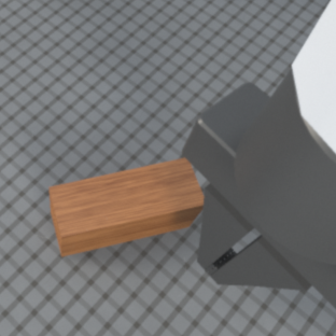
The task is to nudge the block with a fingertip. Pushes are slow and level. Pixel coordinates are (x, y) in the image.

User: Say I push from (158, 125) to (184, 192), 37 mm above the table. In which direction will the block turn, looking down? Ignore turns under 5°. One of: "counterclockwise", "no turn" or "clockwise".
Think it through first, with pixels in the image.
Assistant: In the image, it goes mostly down.
The center of mass is at (123, 208). Projected to the push's height, it's at (125, 200).
The push's line passes right of the center of mass.
Pushing down, right of the center of mass, turns it clockwise.
Answer: clockwise
